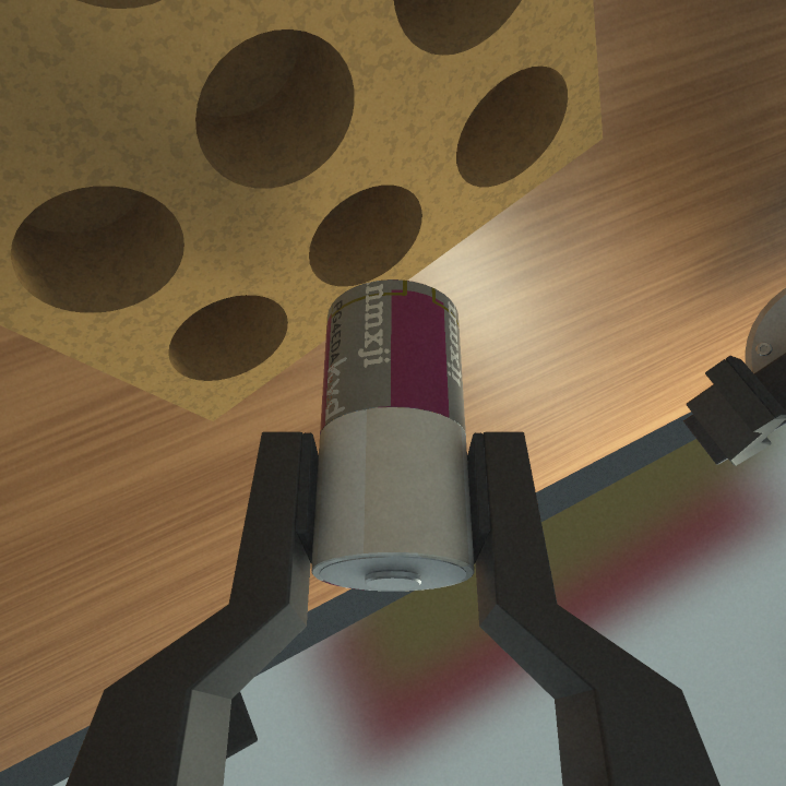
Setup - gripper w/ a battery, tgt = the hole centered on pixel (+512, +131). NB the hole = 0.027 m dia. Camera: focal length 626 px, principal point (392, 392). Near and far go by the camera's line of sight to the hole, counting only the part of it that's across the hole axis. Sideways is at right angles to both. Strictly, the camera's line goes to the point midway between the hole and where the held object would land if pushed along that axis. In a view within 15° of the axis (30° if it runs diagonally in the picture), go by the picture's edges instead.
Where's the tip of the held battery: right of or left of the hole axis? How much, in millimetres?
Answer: left, 42 mm
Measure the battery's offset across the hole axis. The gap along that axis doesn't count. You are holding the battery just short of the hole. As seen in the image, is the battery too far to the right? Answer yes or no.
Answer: No
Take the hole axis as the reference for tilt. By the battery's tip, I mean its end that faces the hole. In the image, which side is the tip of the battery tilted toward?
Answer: Right
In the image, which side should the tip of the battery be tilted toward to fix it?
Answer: Left
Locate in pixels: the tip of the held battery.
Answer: (393, 320)
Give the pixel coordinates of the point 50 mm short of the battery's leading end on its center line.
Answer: (393, 575)
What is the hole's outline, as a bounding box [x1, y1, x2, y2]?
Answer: [456, 66, 567, 186]
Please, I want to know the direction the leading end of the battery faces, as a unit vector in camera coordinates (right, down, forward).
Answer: [0.00, -0.87, 0.48]
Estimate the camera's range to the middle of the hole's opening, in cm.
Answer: 14.2 cm
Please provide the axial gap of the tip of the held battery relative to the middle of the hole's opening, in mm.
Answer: 21 mm
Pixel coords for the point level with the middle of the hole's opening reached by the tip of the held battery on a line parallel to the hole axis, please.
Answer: (347, 252)
